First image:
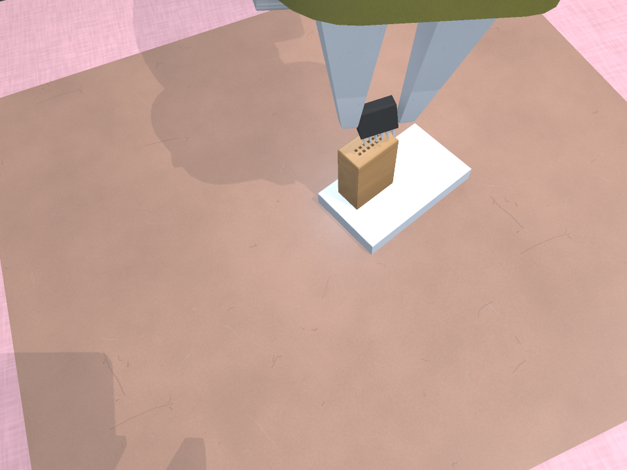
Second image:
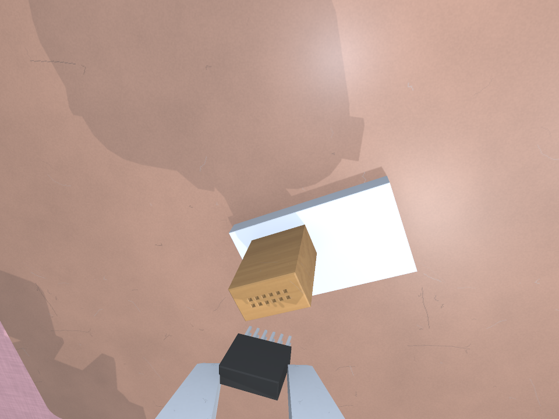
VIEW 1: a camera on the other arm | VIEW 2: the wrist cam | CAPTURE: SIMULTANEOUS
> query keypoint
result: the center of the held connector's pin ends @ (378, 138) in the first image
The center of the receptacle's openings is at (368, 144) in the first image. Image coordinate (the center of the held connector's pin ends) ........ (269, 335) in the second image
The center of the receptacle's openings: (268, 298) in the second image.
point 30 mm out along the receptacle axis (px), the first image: (371, 97)
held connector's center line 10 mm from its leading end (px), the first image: (376, 121)
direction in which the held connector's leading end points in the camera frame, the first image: [0.19, 0.53, 0.83]
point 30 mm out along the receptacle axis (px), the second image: (245, 376)
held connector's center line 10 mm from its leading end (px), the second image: (259, 358)
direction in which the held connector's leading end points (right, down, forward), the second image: [0.27, -0.30, 0.92]
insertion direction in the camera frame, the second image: [0.16, -0.40, 0.90]
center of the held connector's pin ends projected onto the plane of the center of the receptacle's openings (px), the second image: (275, 313)
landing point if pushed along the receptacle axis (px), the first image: (377, 152)
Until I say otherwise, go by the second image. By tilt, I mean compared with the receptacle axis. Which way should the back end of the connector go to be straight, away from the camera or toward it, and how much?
Away from the camera, 4.3 degrees.
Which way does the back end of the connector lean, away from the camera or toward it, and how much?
Toward the camera, 4.3 degrees.
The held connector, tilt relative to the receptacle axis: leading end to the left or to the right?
right
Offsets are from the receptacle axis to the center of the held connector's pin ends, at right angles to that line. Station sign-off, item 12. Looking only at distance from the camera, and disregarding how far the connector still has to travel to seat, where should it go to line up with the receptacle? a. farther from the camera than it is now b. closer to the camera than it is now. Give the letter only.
b
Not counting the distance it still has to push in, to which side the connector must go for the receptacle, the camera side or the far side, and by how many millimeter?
To the camera side, 5.0 mm.
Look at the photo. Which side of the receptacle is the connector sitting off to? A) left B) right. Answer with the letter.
B
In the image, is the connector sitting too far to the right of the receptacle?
Yes
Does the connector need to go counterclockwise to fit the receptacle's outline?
Yes
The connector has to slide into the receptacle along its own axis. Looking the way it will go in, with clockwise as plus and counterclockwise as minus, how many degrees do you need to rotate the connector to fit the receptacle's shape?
-25.2°
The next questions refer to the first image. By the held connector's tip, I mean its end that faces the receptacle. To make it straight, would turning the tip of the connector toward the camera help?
No
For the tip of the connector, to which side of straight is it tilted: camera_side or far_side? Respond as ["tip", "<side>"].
["tip", "camera_side"]
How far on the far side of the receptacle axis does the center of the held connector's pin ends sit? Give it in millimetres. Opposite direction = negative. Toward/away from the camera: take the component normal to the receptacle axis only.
-4.3
